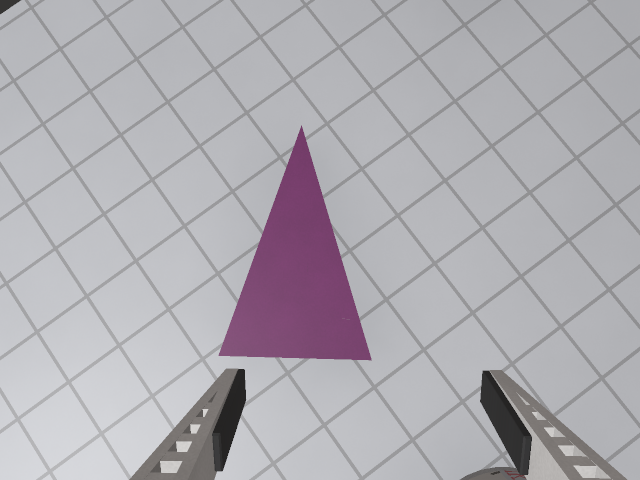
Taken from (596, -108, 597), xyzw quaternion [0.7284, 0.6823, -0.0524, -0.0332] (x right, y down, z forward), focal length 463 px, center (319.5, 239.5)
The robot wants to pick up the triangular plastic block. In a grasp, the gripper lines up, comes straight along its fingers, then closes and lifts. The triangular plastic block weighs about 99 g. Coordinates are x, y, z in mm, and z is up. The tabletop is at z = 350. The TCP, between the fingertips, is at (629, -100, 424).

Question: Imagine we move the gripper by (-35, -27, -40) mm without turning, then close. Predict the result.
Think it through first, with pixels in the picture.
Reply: Open fingertips: (201, 293) and (386, 293)
Their height above the table: 34 mm
Way in: clear.
Between the pads: nothing. They close 5 mm short of it.
Answer: The fingers miss it, and close on air.

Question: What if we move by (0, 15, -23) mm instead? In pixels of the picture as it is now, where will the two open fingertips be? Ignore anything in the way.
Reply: (292, 371) and (500, 372)

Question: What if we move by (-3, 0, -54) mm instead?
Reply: (266, 356) and (444, 357)

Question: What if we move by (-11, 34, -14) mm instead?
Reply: (335, 344) and (553, 345)

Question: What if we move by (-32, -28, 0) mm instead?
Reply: (167, 300) and (394, 301)
